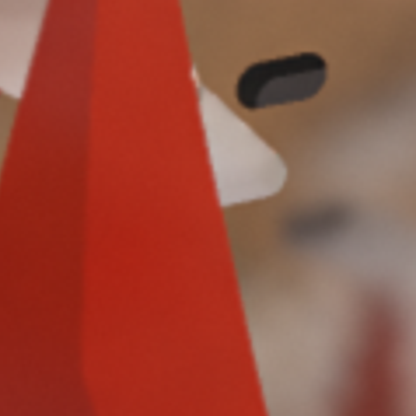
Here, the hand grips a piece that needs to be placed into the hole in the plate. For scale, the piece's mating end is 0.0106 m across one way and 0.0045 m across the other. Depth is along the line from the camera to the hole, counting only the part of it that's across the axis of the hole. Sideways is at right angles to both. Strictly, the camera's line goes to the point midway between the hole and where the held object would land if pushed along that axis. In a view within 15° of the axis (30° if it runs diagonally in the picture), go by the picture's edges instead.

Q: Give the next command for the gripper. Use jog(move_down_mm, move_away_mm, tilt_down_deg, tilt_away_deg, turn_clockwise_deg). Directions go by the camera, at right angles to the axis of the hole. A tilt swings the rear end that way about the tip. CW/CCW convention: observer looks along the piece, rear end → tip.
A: jog(-11.5, 9.3, 6, 1, 6)
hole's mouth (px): (280, 80)
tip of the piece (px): (241, 182)
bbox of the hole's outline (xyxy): [236, 52, 326, 109]
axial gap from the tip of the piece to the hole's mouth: 8.0 mm
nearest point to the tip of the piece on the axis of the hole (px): (244, 53)
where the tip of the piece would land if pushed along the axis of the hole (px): (279, 204)
